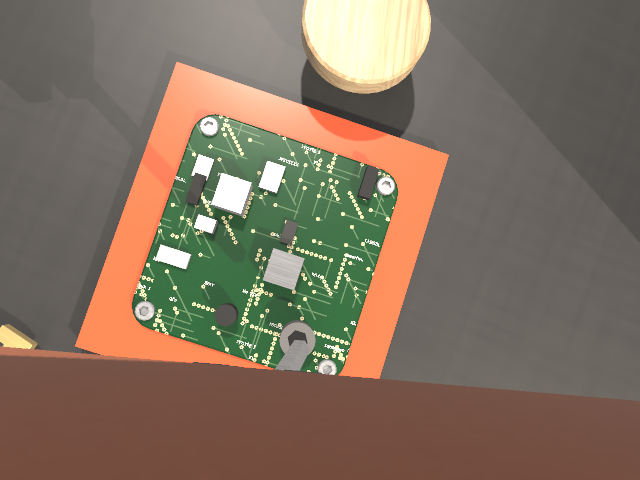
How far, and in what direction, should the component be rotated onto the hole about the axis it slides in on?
15 degrees clockwise
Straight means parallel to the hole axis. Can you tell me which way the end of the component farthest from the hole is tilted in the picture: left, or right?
Left
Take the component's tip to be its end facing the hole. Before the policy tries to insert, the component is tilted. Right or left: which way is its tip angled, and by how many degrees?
Right, 9 degrees
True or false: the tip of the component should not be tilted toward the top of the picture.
True
